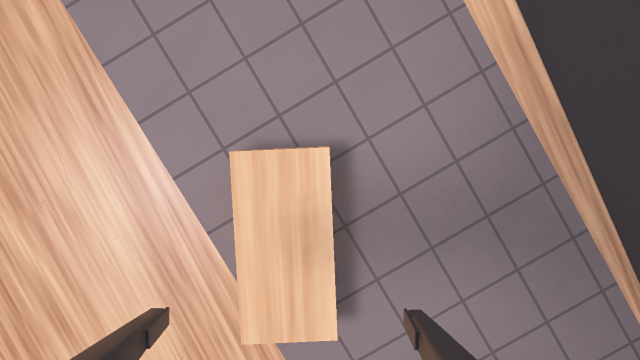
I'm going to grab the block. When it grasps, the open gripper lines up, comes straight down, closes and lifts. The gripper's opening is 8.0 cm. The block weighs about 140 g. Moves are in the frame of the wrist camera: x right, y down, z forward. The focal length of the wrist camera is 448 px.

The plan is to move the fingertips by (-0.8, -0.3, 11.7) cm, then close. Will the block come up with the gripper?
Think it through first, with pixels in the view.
Open fingertips: (221, 252) and (353, 253)
Their height above the table: 1.9 cm
Way in: clear.
The fingers overlap it by 1.8 cm from their tips.
Width at the pads: 5.5 cm
Once gripped, the pads press on it head-on.
Weight: about 140 g
Center of mass: (286, 240), 0.7 cm horizontally from the middle of where it's gripped
The pads can hold that.
Answer: Yes.
